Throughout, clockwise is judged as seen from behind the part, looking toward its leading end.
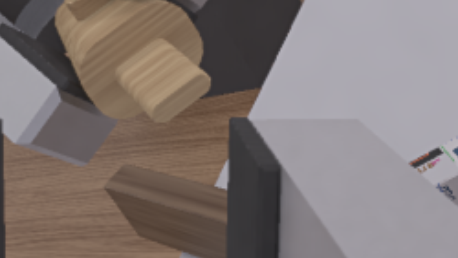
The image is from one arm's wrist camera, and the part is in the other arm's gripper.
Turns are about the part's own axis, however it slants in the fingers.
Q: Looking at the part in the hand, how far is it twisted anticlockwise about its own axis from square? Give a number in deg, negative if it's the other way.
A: 20
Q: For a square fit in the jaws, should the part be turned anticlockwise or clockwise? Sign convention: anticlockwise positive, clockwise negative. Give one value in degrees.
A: -20
